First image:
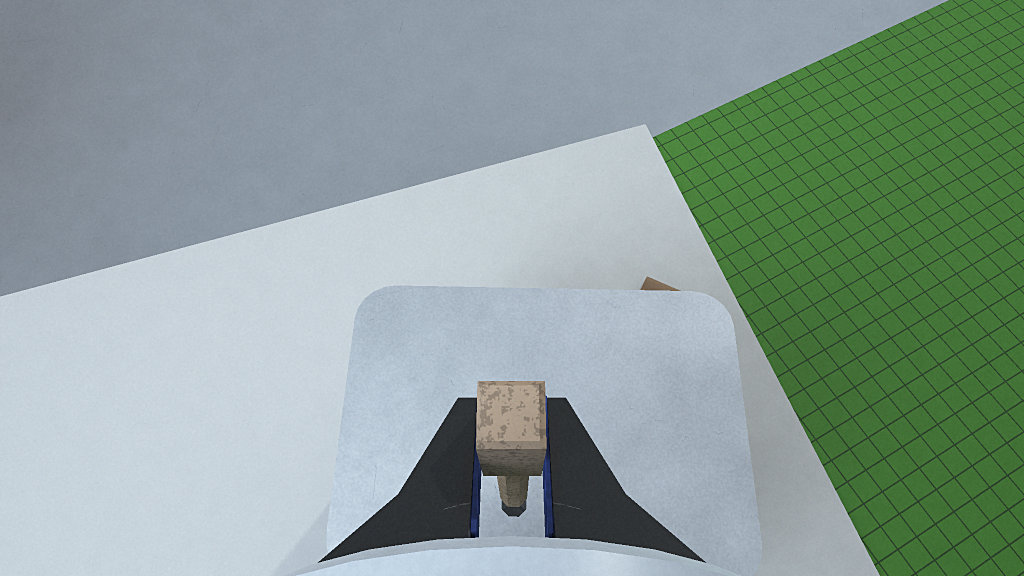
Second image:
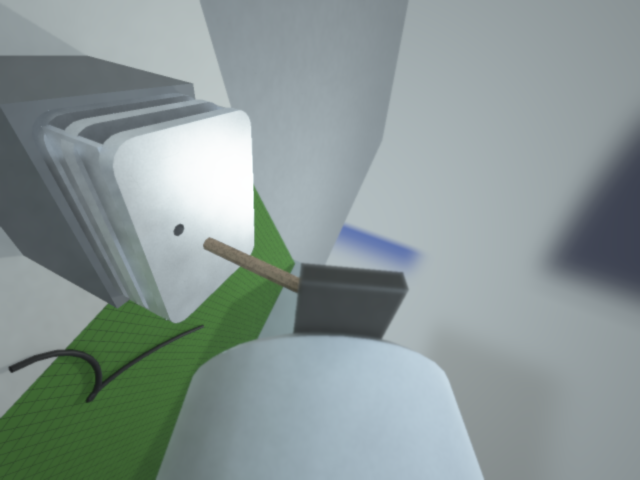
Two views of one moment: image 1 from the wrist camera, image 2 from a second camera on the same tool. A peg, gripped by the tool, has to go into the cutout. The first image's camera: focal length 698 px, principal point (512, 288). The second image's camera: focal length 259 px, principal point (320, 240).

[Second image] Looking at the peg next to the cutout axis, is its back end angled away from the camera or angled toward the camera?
toward
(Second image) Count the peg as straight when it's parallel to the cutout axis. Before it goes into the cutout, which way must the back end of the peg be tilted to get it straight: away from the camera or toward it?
The back end must be tilted 2° away from the camera.
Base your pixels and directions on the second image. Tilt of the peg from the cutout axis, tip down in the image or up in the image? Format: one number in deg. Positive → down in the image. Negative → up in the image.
-1
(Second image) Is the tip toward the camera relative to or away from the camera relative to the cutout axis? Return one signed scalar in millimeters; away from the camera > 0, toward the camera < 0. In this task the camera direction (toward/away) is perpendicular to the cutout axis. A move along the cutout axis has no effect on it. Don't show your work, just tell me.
0
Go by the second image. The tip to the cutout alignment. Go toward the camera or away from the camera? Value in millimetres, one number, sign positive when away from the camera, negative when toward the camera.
0
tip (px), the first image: (513, 493)
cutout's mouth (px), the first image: (513, 503)
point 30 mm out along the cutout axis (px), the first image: (514, 484)
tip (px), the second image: (208, 243)
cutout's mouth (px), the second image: (179, 229)
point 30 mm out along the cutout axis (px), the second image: (223, 249)
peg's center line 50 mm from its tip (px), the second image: (288, 280)
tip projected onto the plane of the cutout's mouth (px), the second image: (178, 230)
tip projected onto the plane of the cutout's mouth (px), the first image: (513, 505)
